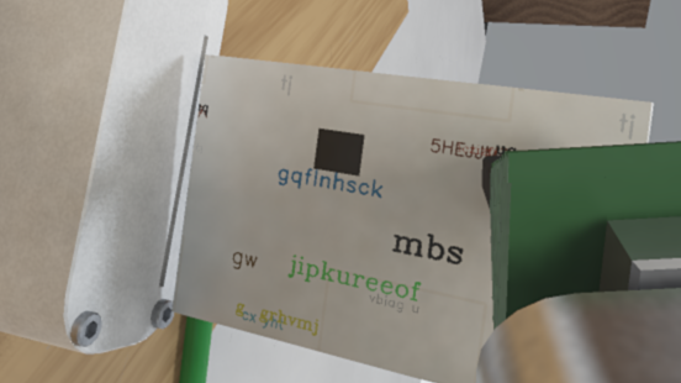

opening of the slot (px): [184, 157]
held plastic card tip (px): [189, 182]
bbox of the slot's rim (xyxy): [159, 36, 208, 284]
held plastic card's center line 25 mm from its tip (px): [296, 202]
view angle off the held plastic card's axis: 57°
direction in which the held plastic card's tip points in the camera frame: [-0.93, -0.12, 0.34]
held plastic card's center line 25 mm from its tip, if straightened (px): [297, 197]
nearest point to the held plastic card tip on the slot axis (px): [200, 159]
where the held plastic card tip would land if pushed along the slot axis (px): [173, 180]
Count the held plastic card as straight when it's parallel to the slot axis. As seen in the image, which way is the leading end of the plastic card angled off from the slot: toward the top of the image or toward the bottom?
top
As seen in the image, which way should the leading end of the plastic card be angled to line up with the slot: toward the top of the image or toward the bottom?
bottom
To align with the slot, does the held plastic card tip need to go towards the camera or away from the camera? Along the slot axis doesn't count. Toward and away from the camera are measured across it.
away
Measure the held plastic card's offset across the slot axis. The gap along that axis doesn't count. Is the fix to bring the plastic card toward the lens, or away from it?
Away from the lens, 2.7 mm.
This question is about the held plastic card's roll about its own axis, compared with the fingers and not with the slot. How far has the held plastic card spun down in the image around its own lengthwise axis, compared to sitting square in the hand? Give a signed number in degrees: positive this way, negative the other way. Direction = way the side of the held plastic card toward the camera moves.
-27
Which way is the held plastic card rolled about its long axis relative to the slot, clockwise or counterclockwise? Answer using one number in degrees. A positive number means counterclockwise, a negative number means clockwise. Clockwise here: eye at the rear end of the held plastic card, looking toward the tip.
8
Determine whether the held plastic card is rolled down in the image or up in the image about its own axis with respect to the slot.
down
